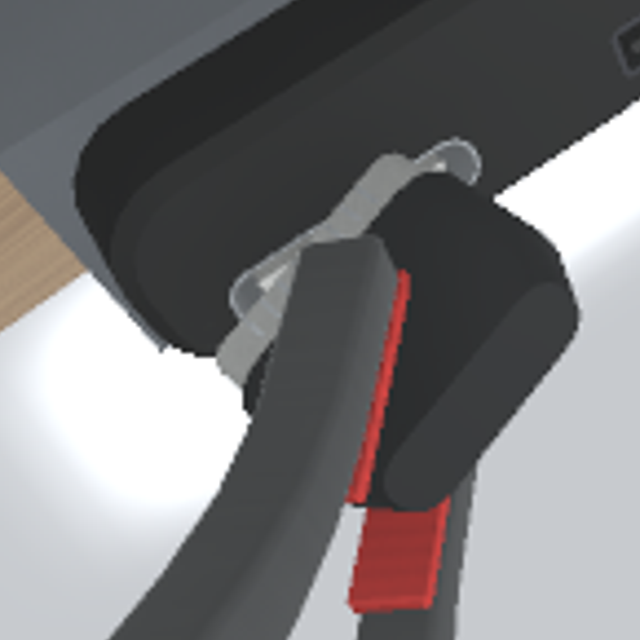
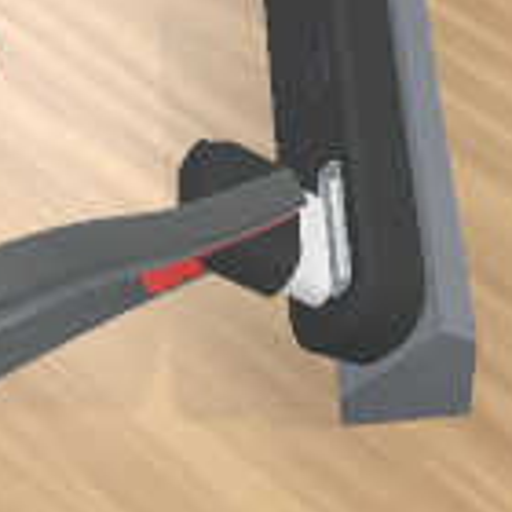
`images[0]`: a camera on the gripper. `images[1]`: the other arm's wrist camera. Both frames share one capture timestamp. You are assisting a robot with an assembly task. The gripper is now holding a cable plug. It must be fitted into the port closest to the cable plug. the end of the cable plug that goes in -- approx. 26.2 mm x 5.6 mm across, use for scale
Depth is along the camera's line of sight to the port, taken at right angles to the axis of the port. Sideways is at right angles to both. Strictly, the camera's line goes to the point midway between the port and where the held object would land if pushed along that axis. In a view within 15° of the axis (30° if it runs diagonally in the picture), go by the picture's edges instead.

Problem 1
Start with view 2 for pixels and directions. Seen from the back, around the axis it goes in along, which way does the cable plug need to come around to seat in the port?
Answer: Clockwise
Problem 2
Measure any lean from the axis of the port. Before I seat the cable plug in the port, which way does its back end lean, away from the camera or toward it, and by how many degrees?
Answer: Away from the camera, by 8 degrees.
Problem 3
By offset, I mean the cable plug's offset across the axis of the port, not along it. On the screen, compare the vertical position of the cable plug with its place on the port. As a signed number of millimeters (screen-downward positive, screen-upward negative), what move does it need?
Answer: -5.0 mm
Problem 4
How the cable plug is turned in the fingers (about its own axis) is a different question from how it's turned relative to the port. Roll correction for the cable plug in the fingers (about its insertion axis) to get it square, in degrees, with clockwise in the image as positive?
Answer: 16°
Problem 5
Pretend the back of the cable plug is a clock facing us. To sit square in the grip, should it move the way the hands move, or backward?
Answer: It should move the way the hands move, 16°.
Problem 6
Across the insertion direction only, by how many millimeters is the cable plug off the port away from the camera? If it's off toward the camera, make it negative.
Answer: -2.0 mm
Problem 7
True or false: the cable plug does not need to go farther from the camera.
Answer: False
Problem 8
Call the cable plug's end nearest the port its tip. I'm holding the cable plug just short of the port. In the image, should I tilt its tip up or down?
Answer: Up
